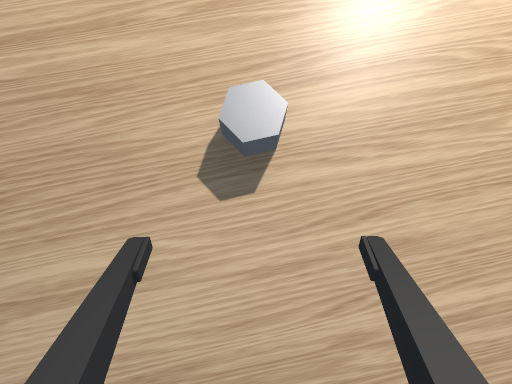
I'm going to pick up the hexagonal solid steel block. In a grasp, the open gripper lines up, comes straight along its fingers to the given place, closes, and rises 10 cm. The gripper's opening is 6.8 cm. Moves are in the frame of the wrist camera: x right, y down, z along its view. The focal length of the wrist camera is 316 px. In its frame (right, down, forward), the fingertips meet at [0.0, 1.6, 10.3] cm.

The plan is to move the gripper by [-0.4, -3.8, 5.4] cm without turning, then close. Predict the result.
A finger catches its edge, and pushes it aside.

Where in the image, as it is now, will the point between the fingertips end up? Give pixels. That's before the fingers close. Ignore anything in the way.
[248, 148]

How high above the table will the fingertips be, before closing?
1.3 cm
